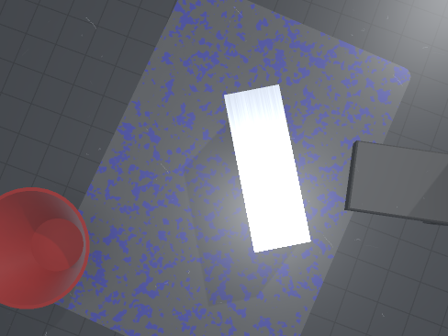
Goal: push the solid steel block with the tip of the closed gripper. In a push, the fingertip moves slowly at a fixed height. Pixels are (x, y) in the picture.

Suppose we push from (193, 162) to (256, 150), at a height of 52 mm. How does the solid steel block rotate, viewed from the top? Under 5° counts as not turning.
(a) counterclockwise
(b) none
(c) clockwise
c
